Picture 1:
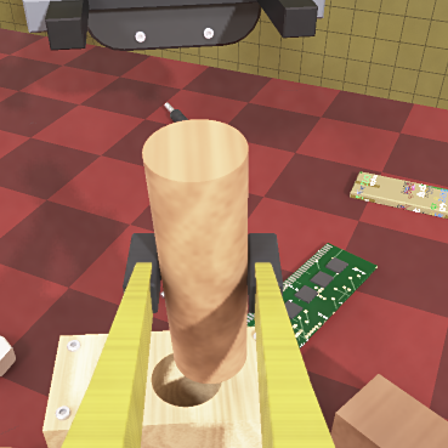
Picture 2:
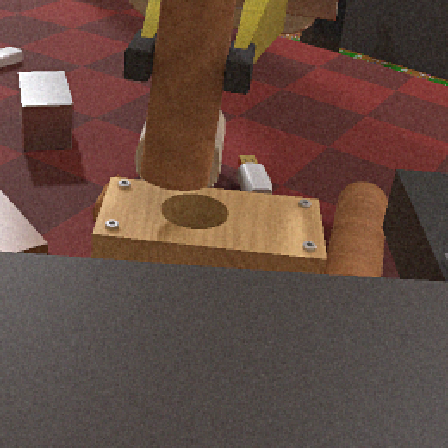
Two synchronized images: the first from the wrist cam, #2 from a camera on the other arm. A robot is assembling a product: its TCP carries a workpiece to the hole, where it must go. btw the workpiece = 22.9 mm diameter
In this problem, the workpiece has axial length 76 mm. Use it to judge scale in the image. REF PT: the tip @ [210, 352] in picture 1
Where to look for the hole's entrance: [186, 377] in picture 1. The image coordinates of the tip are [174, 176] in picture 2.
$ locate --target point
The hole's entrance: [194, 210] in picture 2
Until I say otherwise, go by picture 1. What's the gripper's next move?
Swing the workpiece's back end 2 deg to the right and 6 deg away from the viewer, pivoting on its tip. Shift the workpiece 8 mm to the left. Then push it straight in.
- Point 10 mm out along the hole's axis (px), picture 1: [185, 357]
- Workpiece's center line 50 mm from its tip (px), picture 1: [201, 236]
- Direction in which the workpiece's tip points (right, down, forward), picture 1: [0.04, 0.68, 0.73]
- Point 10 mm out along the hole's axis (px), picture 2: [197, 184]
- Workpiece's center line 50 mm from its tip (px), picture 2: [194, 28]
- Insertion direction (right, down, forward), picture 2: [-0.06, 0.85, 0.52]
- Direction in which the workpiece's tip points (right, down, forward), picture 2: [-0.11, 0.90, 0.43]
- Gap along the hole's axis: 12 mm
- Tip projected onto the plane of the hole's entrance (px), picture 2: [172, 208]
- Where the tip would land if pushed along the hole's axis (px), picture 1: [210, 376]
